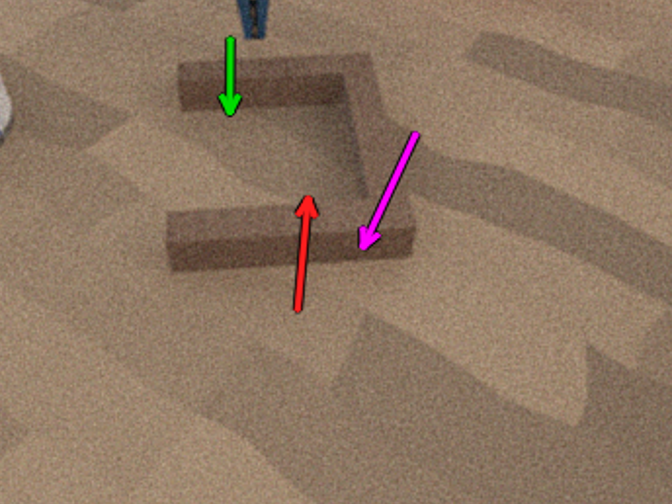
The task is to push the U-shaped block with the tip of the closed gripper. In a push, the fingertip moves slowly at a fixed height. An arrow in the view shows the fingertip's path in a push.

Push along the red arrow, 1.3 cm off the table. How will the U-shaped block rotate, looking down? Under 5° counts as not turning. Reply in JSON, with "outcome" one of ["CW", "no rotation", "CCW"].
{"outcome": "no rotation"}
